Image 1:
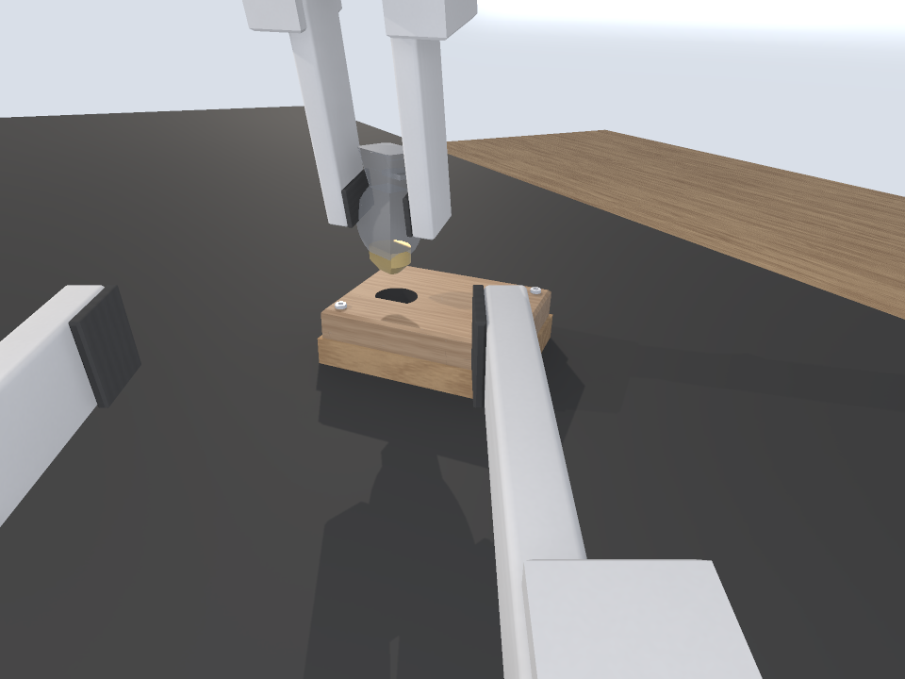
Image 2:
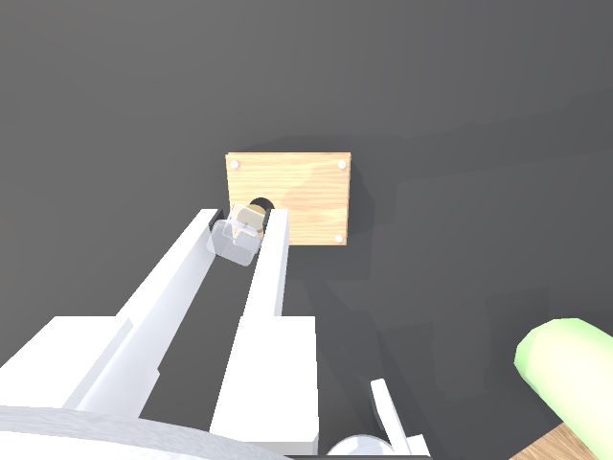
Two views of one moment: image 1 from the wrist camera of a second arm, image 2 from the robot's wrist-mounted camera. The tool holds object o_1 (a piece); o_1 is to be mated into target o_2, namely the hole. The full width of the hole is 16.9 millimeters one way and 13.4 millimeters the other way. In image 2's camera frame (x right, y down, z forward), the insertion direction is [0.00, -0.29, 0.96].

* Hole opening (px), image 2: (261, 210)
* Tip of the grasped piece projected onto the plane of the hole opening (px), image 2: (258, 212)
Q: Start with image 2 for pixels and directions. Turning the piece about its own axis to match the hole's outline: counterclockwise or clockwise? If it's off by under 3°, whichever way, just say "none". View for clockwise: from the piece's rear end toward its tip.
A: Counterclockwise
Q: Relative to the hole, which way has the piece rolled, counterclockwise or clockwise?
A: Clockwise
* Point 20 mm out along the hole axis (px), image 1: (396, 247)
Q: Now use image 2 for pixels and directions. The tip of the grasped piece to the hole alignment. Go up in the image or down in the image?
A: Up
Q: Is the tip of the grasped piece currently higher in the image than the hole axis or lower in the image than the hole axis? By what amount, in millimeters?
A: 1 mm lower
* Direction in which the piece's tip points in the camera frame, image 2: [0.00, -0.29, 0.96]
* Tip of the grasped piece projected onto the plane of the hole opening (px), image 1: (390, 296)
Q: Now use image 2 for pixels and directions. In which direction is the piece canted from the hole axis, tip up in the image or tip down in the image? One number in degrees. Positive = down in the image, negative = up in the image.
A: 0
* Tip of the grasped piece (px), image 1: (389, 270)
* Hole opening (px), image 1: (396, 296)
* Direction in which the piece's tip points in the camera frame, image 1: [-0.03, 0.89, 0.46]
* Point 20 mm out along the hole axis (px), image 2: (255, 218)
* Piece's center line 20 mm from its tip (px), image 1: (389, 220)
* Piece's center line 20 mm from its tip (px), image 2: (247, 226)
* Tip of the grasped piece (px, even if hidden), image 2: (255, 216)
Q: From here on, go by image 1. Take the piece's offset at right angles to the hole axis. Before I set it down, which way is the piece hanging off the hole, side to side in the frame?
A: Left
